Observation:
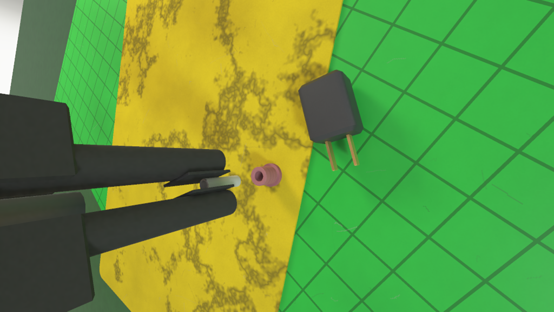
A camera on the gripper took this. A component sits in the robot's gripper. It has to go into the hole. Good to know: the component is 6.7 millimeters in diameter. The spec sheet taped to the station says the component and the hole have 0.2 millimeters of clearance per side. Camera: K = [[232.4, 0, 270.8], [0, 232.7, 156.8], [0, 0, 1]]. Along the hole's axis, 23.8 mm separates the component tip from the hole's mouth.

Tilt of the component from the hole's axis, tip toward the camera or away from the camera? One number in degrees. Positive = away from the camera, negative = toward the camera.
0.0
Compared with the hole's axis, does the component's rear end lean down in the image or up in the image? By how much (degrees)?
0.0°
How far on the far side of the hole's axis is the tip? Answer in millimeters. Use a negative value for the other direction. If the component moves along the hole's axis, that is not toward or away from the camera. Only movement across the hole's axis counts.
-1
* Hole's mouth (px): (258, 176)
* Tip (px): (236, 181)
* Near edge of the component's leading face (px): (240, 180)
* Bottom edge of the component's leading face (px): (237, 186)
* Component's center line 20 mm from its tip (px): (210, 184)
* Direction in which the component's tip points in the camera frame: [0.54, 0.00, 0.84]
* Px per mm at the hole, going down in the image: 1.5
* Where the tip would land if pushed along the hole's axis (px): (259, 178)
